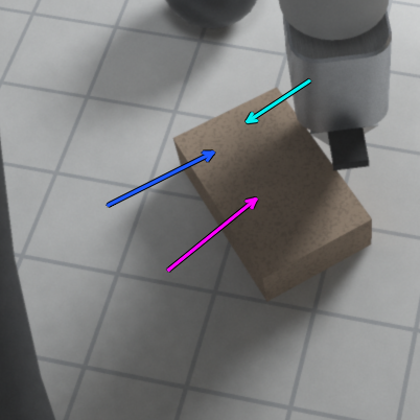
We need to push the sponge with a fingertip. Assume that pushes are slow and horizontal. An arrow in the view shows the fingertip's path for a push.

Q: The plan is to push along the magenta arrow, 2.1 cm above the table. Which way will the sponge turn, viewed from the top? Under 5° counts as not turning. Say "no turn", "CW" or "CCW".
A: no turn
